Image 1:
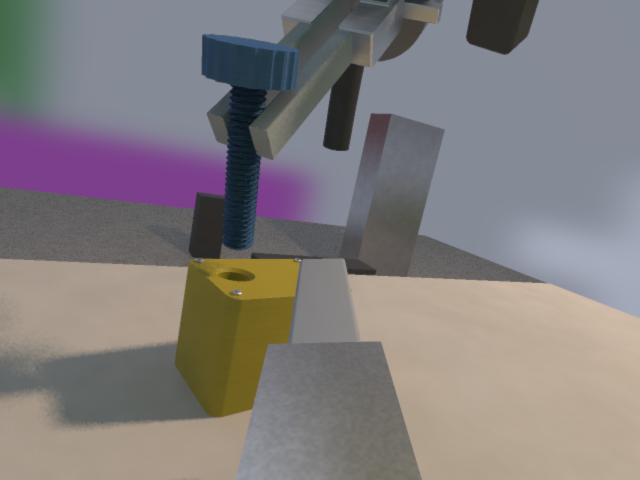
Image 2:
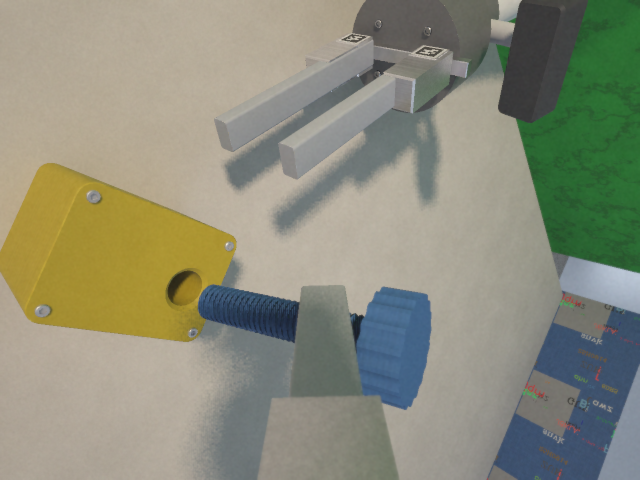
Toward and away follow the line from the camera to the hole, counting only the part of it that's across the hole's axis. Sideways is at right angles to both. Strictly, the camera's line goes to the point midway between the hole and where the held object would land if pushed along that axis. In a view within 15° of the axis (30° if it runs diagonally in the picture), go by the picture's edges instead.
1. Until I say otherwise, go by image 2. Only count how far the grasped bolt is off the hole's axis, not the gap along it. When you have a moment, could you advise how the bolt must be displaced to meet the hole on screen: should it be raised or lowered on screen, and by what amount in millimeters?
Lowered, 1.2 mm

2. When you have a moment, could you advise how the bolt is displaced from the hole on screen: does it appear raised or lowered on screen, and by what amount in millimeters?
Raised, 1.2 mm

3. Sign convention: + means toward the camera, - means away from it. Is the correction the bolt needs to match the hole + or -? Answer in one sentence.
The correction is +.

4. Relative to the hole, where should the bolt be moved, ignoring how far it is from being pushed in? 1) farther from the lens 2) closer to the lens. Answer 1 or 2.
2

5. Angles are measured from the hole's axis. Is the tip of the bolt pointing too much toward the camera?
Yes

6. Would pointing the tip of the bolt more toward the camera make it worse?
Yes

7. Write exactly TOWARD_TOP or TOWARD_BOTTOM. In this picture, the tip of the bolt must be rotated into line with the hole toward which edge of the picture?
TOWARD_TOP
